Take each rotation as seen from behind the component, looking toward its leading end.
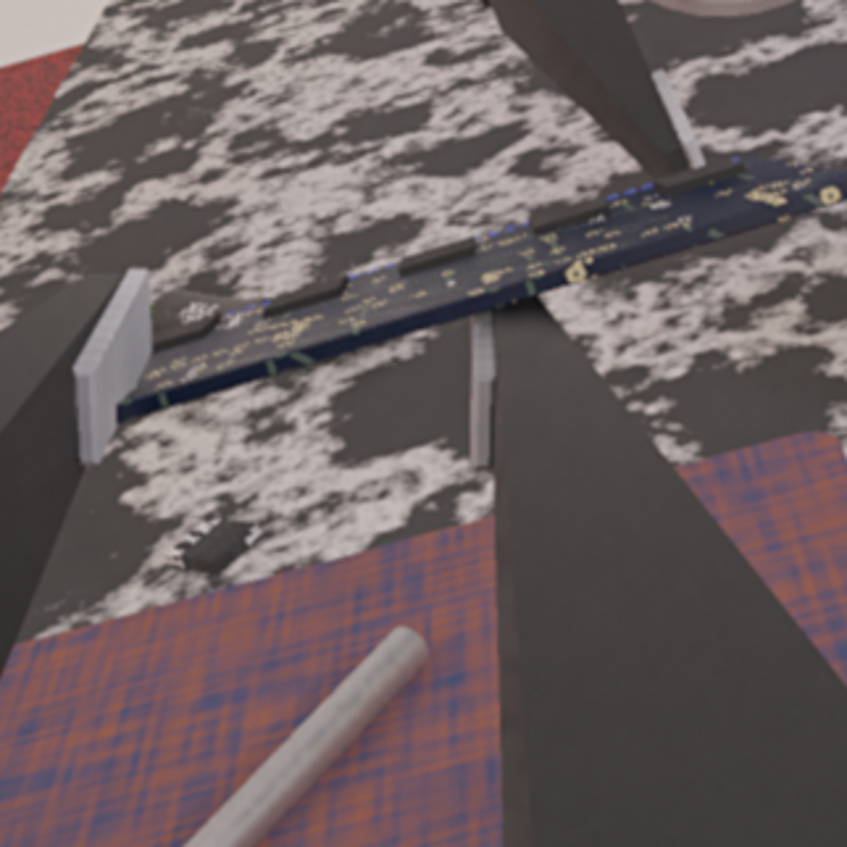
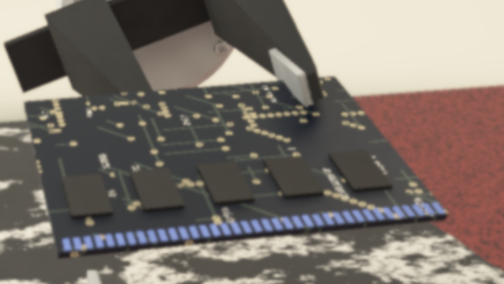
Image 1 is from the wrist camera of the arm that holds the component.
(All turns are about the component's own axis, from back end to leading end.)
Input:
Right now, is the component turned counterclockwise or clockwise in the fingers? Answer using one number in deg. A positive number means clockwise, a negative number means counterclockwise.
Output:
-18
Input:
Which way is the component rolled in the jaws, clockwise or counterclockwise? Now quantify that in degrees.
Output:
Counterclockwise, 18°
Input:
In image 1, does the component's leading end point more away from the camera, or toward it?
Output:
Away
